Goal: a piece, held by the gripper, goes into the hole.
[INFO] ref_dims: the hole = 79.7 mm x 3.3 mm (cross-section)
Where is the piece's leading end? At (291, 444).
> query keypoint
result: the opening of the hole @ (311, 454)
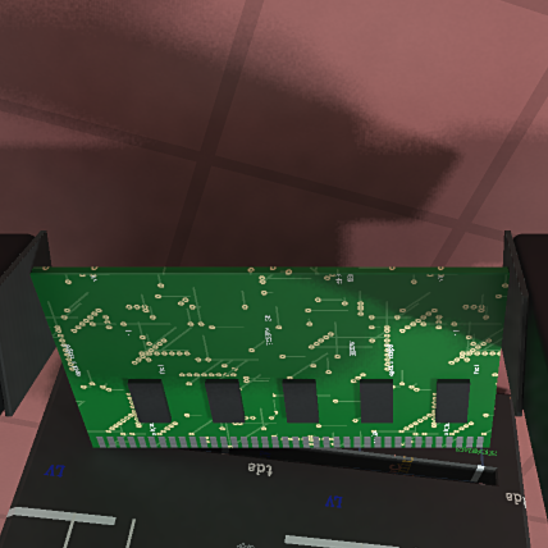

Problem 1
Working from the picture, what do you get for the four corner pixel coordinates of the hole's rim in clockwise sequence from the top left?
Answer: (118, 424), (494, 469), (496, 484), (114, 439)
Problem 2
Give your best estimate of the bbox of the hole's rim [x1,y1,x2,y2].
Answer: [114, 424, 496, 484]
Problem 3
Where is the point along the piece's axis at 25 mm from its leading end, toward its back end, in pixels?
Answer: (282, 365)
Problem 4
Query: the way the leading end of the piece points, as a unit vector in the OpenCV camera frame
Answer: [0.00, 0.80, 0.60]
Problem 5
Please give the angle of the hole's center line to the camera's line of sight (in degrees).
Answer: 30
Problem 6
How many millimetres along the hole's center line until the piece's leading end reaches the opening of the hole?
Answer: 8.5 mm
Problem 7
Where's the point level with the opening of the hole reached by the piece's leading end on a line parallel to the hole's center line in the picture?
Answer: (286, 466)
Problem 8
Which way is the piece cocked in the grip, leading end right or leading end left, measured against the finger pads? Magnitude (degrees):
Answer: 0 deg
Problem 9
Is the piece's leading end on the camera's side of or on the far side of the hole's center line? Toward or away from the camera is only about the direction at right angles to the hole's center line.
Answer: Camera's side
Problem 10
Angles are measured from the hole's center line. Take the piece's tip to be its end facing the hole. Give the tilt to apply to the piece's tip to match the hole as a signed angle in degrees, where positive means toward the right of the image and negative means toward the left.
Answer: -12°
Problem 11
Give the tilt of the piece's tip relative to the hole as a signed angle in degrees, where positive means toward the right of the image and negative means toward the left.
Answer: +12°
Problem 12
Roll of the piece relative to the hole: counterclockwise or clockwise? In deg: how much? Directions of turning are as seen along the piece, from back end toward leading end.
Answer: 0 deg
